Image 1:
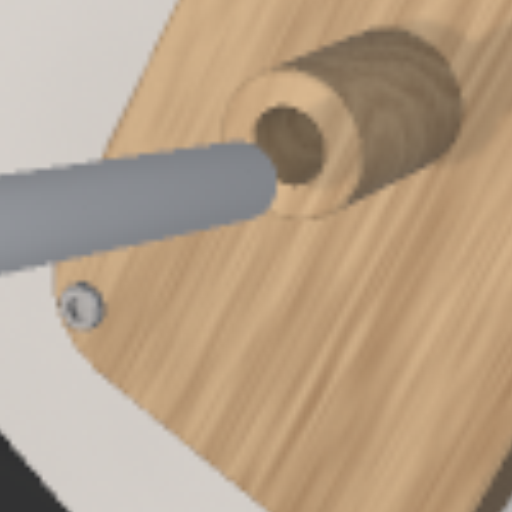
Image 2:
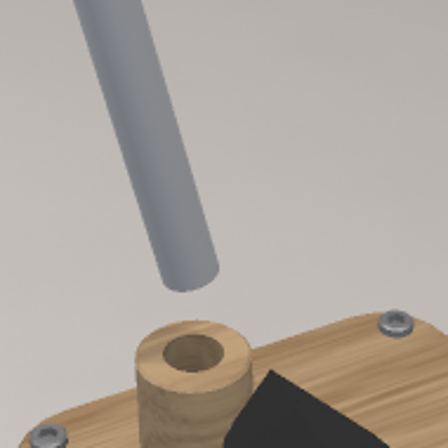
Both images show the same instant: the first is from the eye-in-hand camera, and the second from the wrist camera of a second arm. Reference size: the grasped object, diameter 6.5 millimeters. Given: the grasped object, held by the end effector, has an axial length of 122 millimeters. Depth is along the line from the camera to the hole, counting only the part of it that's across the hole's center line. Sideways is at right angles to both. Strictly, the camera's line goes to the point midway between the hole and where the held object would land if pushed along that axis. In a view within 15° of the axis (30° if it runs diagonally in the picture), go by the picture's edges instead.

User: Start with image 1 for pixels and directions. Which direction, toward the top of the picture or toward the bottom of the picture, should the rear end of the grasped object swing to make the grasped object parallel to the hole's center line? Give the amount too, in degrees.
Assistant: down, 5°

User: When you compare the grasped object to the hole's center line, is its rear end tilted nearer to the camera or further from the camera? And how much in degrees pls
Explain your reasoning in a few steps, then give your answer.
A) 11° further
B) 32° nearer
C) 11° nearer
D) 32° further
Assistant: If it were straight, the grasped object would be seen about 31° from end-on
It's seen about 20° from end-on
Its rear end leans 31 - 20 = 11° nearer to the camera, so its tip points further from the camera
So: C

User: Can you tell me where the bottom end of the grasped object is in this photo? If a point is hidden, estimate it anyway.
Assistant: (239, 180)

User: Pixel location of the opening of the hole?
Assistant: (288, 145)

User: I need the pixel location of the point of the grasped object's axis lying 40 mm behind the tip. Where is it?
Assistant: (49, 215)

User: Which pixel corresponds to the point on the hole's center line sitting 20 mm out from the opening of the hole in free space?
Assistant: (177, 195)

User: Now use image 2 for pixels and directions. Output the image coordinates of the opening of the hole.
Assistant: (193, 353)

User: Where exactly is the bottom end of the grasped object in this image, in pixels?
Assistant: (190, 272)

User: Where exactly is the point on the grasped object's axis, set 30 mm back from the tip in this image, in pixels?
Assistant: (120, 43)

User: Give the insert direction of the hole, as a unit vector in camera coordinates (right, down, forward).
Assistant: [0.02, 0.87, 0.48]

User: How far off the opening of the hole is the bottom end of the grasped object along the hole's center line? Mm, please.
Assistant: 10.3 mm

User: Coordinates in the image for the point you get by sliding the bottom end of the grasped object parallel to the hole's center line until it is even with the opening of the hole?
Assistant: (193, 347)

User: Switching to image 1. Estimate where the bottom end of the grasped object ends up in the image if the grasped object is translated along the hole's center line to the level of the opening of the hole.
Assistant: (295, 155)

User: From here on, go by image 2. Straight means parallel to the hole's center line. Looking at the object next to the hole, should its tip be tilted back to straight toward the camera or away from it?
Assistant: Its tip should be tilted back toward the camera.

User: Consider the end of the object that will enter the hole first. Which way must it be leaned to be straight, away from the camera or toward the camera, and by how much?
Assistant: Toward the camera, 3°
